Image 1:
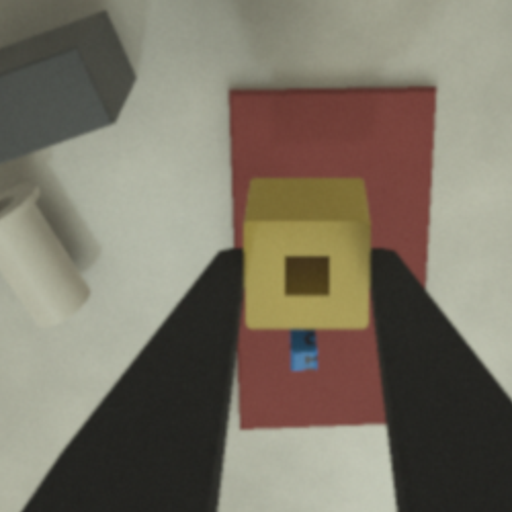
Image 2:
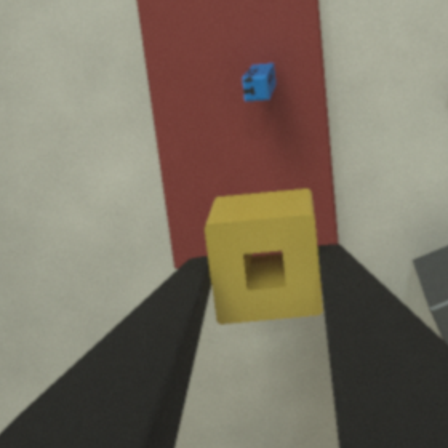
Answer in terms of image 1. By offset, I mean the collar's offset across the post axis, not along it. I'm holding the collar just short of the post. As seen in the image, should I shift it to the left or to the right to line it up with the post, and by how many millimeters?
To the left, 3.1 mm
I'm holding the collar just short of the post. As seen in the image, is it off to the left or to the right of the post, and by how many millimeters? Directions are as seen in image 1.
To the right, 3.1 mm
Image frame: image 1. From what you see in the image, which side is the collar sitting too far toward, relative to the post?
The right
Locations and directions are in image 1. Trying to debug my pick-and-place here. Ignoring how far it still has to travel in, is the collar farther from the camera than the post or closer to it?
Closer
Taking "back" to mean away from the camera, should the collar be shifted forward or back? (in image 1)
back
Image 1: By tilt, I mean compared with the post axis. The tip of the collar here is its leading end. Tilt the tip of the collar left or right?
Left
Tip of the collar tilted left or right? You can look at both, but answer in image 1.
Right
